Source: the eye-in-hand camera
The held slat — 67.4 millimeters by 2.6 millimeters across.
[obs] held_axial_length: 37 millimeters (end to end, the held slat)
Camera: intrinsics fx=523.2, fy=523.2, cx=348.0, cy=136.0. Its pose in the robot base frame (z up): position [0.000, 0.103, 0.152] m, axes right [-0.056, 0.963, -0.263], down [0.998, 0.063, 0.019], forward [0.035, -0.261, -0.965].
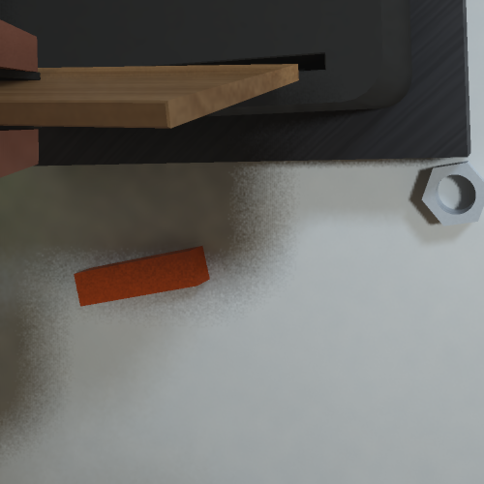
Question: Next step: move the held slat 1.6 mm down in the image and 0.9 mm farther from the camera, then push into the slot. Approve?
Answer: Not yet. That move goes the wrong way. Tilt the held slat's rear end 11° up in the image and 3° farther from the camera, pivoting on its leading end. Turn it 3° counterclockwise, as seen from its rear end. Move the held slat 1.6 mm up in the image and 0.9 mm farther from the camera. Then guide it straight in.

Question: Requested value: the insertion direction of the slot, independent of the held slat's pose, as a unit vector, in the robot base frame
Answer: [0.00, 0.00, -1.00]

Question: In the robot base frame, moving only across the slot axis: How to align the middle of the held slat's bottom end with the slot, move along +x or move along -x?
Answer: -x

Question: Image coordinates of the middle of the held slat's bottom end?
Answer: (114, 74)

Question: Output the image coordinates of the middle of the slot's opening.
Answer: (165, 72)

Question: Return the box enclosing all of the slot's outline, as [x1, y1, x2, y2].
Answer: [31, 53, 324, 89]

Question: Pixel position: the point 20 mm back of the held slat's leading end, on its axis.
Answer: (19, 90)

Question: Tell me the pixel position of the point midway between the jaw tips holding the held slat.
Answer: (22, 100)

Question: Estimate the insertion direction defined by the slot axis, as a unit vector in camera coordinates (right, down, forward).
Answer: [0.26, -0.02, 0.96]

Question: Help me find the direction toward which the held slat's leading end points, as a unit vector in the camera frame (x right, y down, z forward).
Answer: [0.23, -0.22, 0.95]

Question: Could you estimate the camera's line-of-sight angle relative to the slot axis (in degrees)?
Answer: 35°

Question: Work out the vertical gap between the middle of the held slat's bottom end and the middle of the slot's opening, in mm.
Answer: 15.7 mm

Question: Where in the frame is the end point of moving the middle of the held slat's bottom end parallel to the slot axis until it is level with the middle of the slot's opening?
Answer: (168, 81)

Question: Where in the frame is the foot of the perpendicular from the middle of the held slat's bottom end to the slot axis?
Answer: (111, 64)
